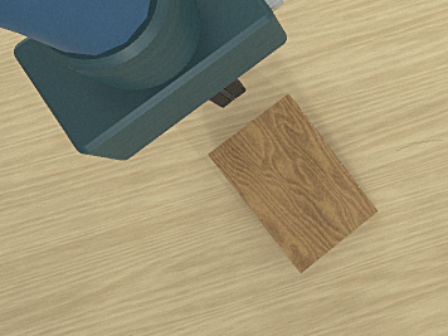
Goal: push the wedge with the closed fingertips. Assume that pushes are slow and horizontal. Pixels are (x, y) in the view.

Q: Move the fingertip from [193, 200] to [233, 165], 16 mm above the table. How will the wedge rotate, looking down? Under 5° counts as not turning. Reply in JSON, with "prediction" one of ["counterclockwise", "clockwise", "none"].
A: {"prediction": "clockwise"}
